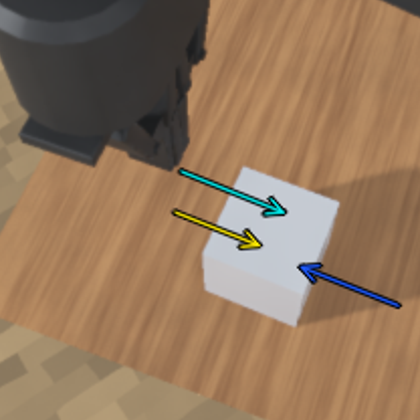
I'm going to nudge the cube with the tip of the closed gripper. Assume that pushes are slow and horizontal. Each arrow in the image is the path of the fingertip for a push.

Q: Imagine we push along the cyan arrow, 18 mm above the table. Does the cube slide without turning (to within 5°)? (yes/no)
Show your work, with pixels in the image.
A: The push goes from [181, 171] to [282, 212].
In the image, it goes mostly right.
The center of mass is at [269, 247].
The push's line passes above the center of mass.
Pushing right, above the center of mass, turns it clockwise.
Answer: no
